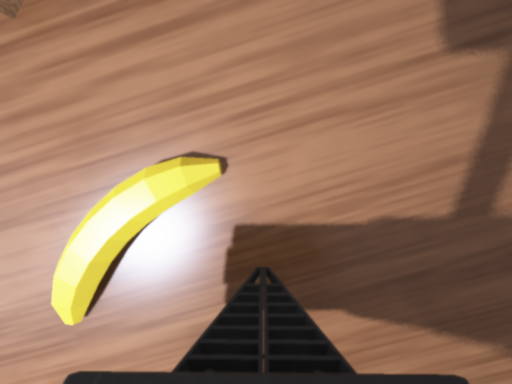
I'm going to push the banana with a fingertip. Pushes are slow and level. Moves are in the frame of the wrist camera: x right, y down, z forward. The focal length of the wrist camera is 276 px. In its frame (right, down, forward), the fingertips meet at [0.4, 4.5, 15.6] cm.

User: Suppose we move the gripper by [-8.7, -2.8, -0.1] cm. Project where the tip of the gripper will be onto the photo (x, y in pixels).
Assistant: [106, 221]

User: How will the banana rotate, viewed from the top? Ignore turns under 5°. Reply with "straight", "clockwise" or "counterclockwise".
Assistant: counterclockwise
